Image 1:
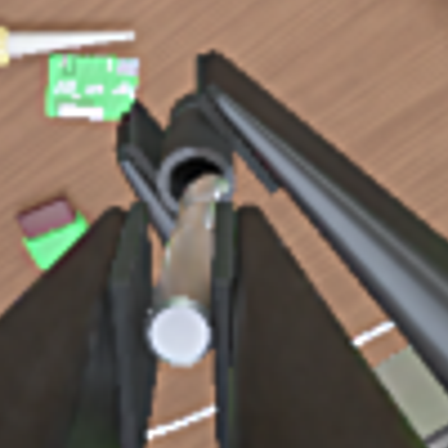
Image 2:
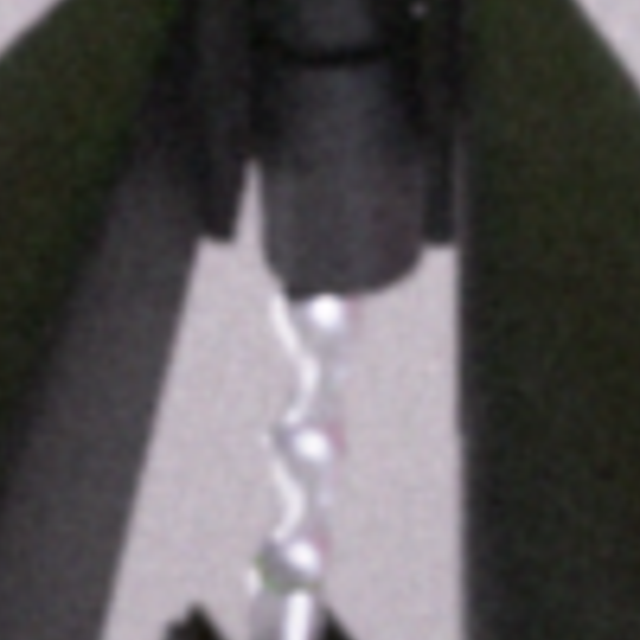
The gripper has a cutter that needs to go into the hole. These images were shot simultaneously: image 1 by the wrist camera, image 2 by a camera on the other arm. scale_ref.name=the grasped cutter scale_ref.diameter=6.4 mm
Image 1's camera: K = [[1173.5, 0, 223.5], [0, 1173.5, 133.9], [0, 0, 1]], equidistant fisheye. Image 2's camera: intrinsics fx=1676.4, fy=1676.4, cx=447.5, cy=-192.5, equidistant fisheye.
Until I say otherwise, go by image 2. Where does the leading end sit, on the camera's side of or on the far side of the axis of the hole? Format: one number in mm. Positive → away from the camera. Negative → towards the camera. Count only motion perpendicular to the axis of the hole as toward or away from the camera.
-1

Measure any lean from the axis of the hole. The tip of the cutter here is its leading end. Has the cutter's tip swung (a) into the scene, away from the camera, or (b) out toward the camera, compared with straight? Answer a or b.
b

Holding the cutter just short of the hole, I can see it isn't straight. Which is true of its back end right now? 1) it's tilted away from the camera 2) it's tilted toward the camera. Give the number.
1
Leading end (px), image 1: [207, 189]
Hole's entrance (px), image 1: [196, 183]
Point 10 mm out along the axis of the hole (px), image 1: [193, 211]
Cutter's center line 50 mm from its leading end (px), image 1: [189, 283]
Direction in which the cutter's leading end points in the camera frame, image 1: [0.02, -0.15, 0.99]
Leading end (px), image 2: [321, 285]
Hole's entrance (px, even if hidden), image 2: [343, 248]
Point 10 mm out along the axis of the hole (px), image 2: [348, 357]
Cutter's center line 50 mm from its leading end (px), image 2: [284, 634]
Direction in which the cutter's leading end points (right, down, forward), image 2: [0.12, -0.84, -0.53]
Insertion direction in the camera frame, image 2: [0.00, -0.93, -0.37]
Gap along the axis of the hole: 3 mm
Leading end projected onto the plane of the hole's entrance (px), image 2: [320, 255]
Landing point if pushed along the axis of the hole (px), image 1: [208, 181]

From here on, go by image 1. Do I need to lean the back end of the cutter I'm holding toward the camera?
No.

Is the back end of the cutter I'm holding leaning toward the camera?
Yes.

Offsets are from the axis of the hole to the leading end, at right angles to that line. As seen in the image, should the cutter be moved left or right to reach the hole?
Left

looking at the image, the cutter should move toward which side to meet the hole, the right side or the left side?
the left side
